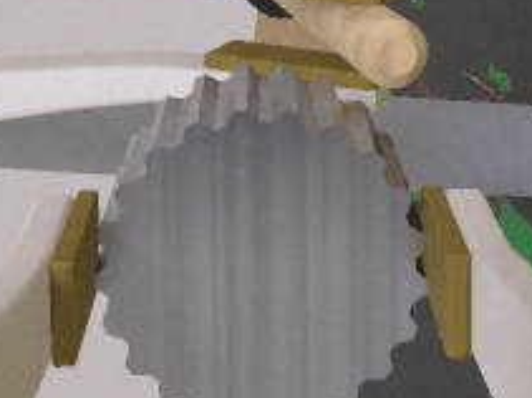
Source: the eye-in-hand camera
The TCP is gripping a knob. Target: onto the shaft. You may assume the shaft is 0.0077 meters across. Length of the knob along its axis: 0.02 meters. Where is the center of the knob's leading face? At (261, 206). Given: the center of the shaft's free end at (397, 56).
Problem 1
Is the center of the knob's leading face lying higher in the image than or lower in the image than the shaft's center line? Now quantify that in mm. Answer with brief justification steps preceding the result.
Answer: Leading end at (261, 206), shaft at (397, 56)
Gap along the axis ≈ 2.8 mm
Pushed straight on, it lands at (256, 198)
Its miss has a component of 135.5 px down in the image
Scale that way ≈ 9.12 px/mm
Offset = 135.5 / 9.12 = 14.9 mm
Final answer: 14.9 mm lower

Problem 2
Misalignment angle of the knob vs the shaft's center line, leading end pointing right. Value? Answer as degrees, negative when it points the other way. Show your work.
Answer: Leading end at (261, 206)
20 mm back along its center line: (261, 271)
If it were straight, that would be at (299, 268)
The difference has a component of 37.3 px left
At about 10.71 px/mm, that's 37.3 / 10.71 = 3.5 mm
Its back end leans asin(3.5 / 20) = 10° that way, so its leading end points right
Final answer: 10

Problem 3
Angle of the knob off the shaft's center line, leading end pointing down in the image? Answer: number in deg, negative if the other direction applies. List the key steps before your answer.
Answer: Leading end at (261, 206)
20 mm back along its center line: (261, 271)
If it were straight, that would be at (299, 268)
The difference has a component of 1.2 px down in the image
At about 10.48 px/mm, that's 1.2 / 10.48 = 0.1 mm
Its back end leans asin(0.1 / 20) = 0° that way
Final answer: 0
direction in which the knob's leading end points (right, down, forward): [-0.03, -0.14, 0.99]
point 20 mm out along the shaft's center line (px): (453, 96)
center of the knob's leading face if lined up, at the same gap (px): (404, 61)
